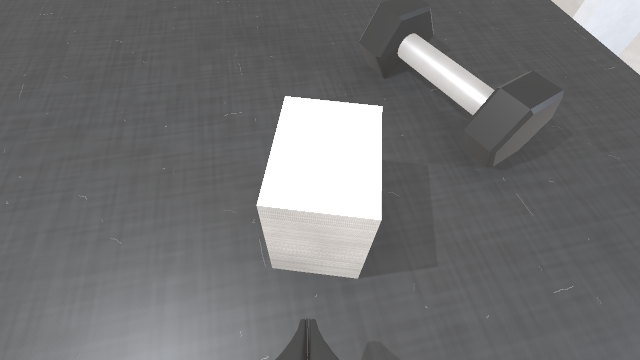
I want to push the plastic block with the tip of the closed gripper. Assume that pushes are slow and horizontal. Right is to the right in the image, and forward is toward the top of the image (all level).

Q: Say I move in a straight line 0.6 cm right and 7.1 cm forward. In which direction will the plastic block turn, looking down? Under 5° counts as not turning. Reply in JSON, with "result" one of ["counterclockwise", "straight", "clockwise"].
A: {"result": "straight"}

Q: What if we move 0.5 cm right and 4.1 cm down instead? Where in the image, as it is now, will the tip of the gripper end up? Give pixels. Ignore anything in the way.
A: [318, 350]

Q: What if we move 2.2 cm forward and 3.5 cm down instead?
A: [308, 302]
